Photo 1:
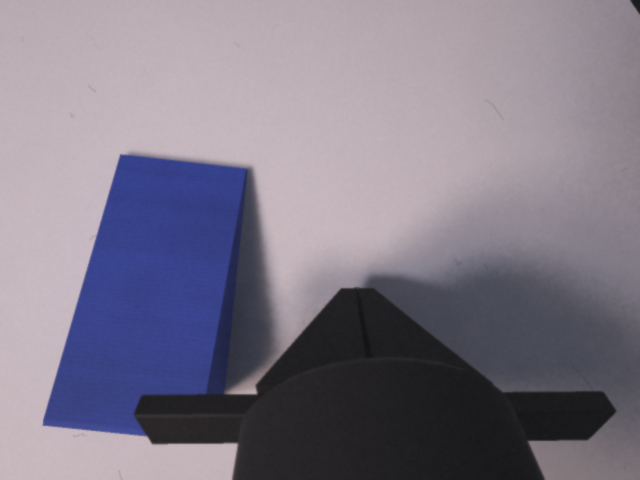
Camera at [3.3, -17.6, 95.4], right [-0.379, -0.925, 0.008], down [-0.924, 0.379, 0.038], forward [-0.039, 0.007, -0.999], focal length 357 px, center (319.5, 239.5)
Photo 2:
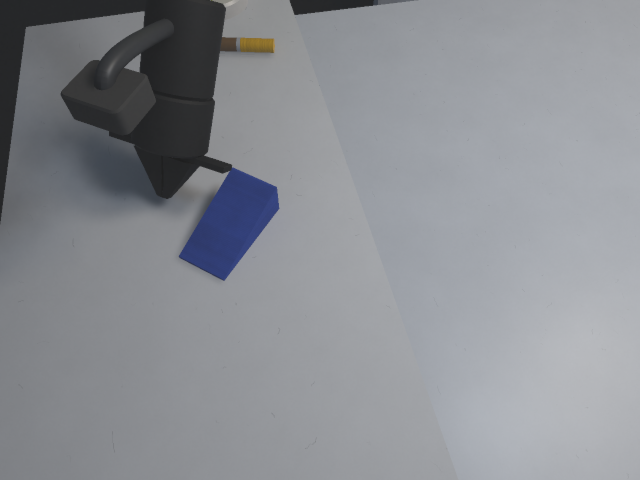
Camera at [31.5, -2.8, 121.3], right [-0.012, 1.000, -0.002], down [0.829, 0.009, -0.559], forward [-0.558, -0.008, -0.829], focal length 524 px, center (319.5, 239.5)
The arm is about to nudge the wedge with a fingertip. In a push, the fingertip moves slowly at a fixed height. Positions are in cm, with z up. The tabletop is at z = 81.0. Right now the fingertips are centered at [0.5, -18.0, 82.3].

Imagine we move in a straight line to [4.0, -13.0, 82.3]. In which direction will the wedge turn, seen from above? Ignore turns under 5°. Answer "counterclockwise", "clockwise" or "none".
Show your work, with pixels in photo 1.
The push goes from [356, 293] to [194, 258].
In photo 1, it goes mostly left.
The center of mass is at [159, 314].
The push's line passes above the center of mass.
Pushing left, above the center of mass, turns it counterclockwise.
Answer: counterclockwise

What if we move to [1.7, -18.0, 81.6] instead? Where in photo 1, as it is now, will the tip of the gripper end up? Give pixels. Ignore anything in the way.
[343, 261]

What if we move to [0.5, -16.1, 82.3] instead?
[306, 312]

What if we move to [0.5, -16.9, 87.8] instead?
[334, 359]
